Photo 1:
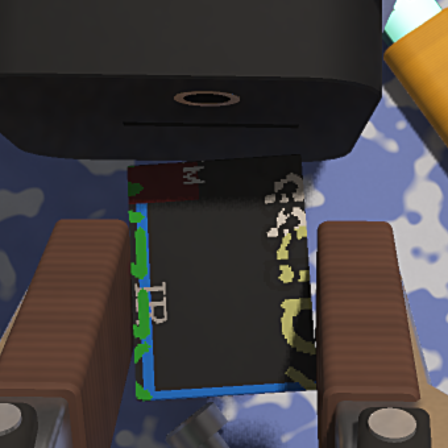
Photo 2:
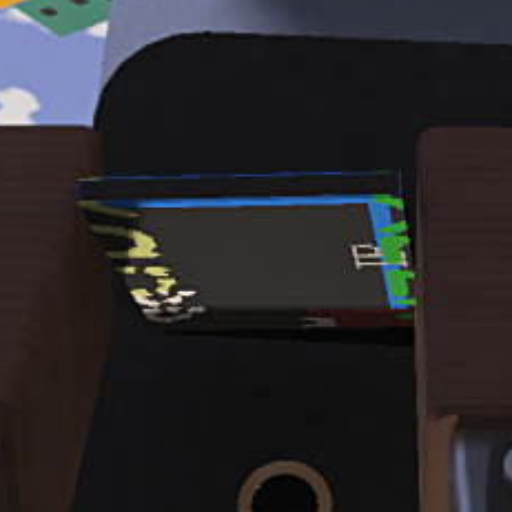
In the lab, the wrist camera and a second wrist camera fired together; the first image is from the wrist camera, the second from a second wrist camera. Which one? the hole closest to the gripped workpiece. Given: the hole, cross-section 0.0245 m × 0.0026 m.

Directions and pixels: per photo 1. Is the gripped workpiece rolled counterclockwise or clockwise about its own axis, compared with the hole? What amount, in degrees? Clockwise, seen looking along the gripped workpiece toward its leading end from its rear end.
counterclockwise, 3°
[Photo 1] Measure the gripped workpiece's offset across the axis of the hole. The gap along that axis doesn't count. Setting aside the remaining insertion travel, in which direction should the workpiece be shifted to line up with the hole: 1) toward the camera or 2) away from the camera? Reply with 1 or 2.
2
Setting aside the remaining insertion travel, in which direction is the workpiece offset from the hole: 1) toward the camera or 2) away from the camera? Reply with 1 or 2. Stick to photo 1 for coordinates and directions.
1
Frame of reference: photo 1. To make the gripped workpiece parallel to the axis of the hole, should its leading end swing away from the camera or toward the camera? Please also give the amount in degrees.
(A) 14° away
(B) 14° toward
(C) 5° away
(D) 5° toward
D
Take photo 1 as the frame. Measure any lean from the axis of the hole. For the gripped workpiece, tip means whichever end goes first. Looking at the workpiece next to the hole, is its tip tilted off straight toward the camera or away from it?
Its tip is tilted off away from the camera.
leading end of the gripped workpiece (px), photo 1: [214, 161]
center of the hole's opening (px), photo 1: [211, 125]
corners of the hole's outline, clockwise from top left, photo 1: [122, 121], [299, 124], [298, 128], [124, 125]
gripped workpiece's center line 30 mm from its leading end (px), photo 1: [226, 380]
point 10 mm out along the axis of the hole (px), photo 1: [209, 196]
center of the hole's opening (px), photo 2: [298, 327]
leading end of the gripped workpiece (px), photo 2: [288, 317]
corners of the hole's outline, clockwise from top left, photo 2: [167, 307], [432, 321], [431, 348], [164, 333]
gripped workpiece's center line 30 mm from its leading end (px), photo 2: [241, 196]
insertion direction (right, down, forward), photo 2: [0.03, 0.48, 0.88]
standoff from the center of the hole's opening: 5 mm
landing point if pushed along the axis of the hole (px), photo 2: [290, 339]
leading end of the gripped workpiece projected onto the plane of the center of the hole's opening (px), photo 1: [215, 123]
